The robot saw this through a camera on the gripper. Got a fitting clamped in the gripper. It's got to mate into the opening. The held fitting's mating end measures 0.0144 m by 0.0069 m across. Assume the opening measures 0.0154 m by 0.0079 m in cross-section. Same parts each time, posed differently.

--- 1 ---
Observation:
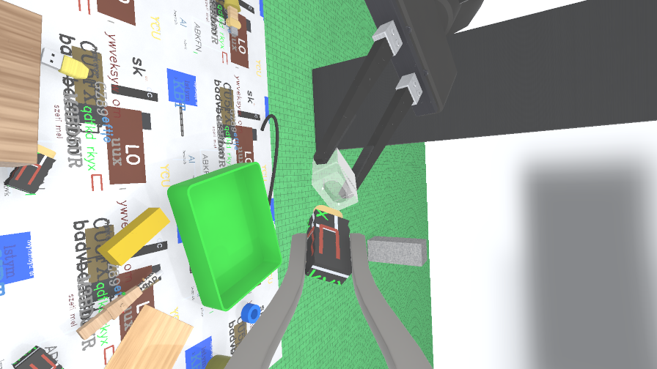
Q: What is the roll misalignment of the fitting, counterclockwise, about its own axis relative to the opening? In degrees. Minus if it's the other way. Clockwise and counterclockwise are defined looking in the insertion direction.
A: 34
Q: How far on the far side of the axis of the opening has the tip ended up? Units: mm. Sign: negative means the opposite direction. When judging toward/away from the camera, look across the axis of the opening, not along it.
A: 2.0
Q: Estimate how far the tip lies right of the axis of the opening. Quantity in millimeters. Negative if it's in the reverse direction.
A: -3.7
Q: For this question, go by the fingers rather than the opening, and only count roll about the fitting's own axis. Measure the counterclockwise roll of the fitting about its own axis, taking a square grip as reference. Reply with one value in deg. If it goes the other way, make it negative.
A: -26
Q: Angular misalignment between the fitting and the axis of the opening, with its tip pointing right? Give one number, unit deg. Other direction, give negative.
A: 0

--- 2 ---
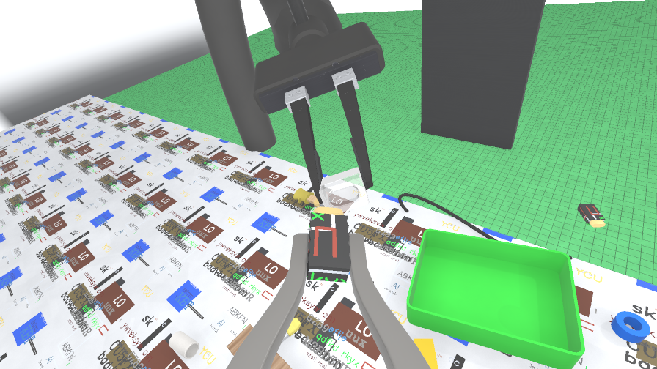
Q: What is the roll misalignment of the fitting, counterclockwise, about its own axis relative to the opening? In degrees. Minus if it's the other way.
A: -27
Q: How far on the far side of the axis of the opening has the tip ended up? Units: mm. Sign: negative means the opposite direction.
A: 3.6
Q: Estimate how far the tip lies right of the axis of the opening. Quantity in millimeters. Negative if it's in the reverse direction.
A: -7.1
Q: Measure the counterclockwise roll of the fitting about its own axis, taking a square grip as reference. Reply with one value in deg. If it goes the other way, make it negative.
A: -7
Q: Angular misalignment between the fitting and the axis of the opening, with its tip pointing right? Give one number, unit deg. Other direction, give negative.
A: -3

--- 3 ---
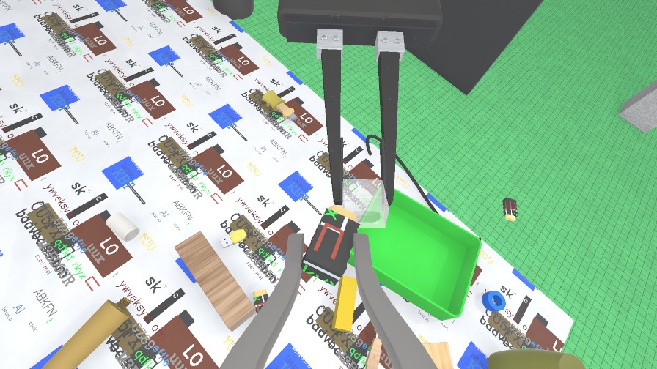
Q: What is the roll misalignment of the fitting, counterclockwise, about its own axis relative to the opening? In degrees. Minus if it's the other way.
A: -18
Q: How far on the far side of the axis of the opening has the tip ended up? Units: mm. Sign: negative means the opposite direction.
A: -11.6
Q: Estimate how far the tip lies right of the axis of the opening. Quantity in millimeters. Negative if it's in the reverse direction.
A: -10.5
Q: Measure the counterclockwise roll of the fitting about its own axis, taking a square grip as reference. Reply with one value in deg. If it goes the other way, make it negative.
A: -20
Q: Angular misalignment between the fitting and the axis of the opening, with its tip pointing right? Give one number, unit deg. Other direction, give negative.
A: 17

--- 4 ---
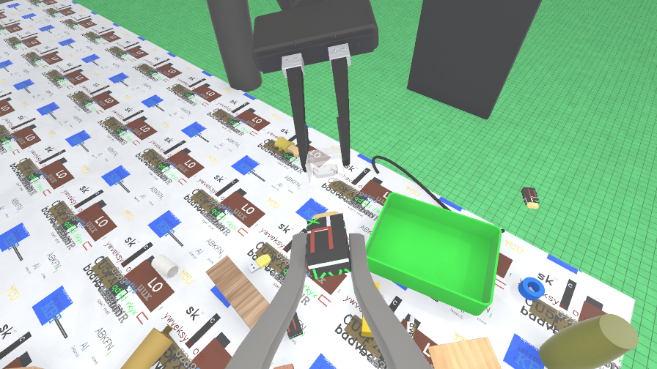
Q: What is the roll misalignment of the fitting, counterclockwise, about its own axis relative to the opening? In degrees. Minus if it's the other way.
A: 1
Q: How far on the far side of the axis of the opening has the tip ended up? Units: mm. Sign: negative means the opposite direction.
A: 1.1
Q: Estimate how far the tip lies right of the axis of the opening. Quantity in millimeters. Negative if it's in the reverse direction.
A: 2.0
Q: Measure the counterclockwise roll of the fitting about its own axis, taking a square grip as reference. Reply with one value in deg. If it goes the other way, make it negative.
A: 12
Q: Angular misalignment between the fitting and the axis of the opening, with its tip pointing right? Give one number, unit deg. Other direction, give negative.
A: -3

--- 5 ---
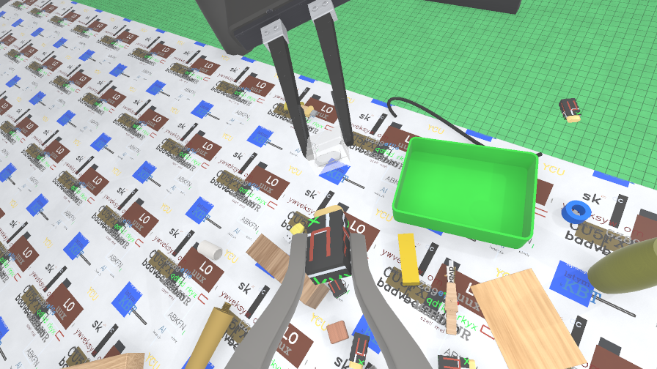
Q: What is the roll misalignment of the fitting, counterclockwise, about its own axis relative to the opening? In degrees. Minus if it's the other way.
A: 0
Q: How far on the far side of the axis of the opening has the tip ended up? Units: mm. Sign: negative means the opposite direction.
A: -0.1
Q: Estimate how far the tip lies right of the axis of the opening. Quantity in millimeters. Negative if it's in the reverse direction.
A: 0.0
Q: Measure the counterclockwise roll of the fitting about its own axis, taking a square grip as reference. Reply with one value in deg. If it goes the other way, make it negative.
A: 24
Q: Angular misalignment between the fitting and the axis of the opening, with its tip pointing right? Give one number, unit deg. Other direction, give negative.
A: 0

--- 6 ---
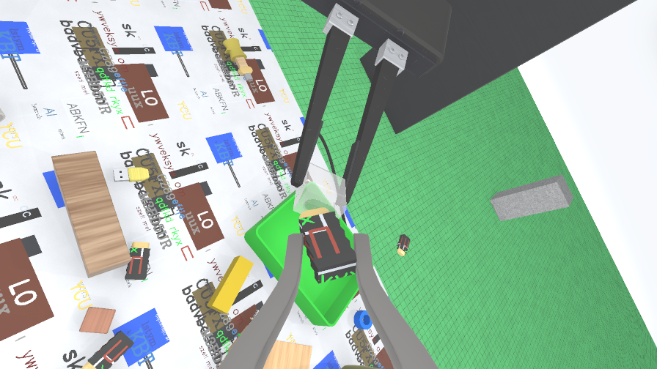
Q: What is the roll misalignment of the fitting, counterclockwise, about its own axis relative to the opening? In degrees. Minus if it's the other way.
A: 30
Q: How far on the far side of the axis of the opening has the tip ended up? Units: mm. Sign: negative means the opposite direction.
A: -1.3
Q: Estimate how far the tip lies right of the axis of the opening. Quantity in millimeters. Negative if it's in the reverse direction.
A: -2.6
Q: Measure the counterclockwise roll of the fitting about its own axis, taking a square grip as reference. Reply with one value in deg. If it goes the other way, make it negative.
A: 0
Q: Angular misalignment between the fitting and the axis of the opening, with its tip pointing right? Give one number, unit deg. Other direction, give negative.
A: -18

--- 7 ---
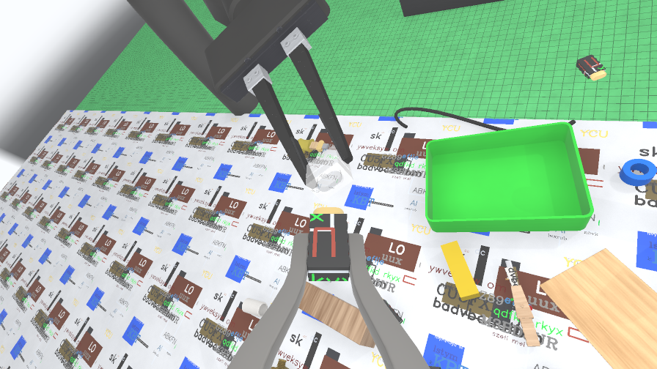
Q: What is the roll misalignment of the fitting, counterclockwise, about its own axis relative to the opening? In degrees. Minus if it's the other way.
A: -39
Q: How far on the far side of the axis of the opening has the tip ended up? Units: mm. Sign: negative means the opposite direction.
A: -0.5
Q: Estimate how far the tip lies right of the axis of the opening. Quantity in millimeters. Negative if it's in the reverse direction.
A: -2.0
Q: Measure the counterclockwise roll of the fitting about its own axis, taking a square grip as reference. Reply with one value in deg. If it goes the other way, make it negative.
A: 0
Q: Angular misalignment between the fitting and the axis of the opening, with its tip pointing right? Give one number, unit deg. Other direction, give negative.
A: 4

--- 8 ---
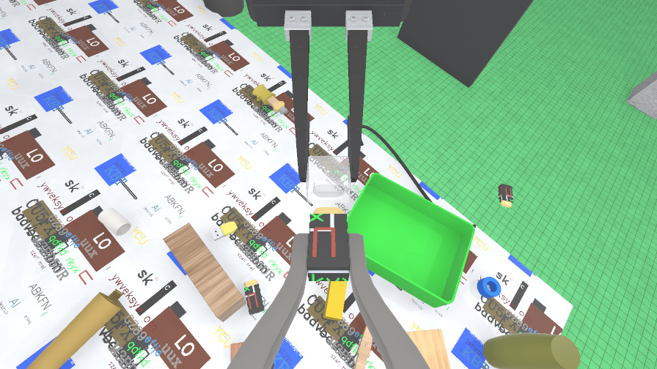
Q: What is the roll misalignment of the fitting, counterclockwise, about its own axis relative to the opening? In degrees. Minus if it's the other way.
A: 0
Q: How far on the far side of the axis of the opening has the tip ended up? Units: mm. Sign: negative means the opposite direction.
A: 0.0
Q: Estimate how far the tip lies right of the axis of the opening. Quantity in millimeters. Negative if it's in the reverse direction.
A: 0.0
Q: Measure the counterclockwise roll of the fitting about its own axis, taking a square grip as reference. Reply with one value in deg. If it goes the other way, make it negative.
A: 0
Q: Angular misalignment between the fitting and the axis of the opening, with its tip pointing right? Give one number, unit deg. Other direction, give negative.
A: 0
